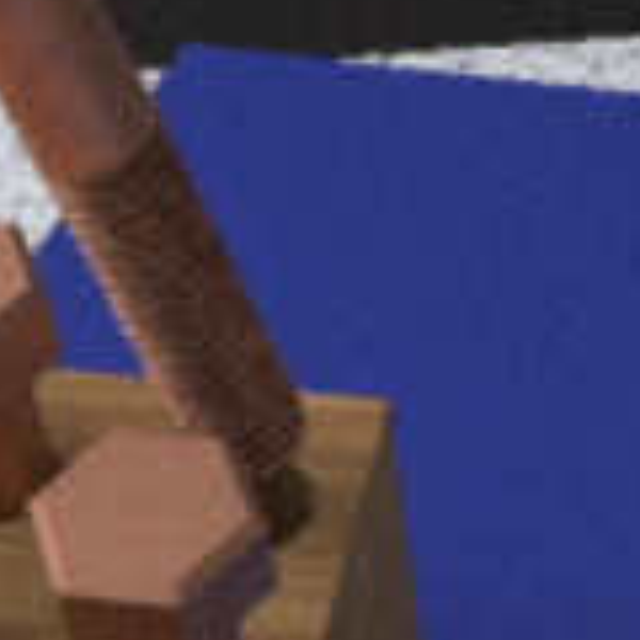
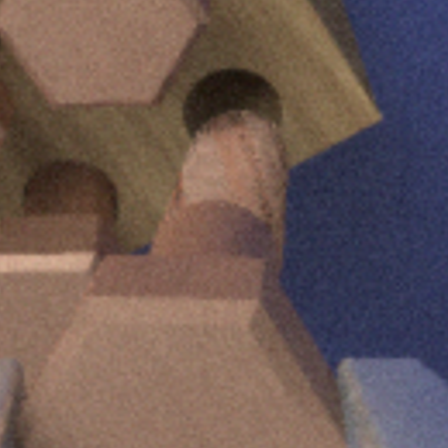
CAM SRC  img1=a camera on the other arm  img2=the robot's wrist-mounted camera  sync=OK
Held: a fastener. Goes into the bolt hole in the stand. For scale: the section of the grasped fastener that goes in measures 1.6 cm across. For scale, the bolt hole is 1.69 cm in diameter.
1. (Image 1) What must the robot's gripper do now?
Swing the fastener's tail end 13° right and 8° towards the camera, pivoting on its tip. Move the fastener 1 mm left and 1 mm away from the camera. Then guide it straight in.
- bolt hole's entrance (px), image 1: [256, 504]
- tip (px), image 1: [254, 443]
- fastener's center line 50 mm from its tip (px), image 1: [94, 135]
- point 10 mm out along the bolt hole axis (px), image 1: [246, 454]
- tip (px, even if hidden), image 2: [239, 158]
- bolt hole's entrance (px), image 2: [232, 113]
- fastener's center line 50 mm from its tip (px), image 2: [215, 263]
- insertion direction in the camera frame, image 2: [0.00, -0.35, 0.94]
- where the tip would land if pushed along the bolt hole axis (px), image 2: [236, 121]
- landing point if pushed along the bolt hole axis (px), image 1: [267, 507]
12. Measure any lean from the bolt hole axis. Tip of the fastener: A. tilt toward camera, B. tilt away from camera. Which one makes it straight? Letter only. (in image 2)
A
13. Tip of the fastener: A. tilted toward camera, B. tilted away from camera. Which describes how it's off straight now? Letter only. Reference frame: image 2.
B
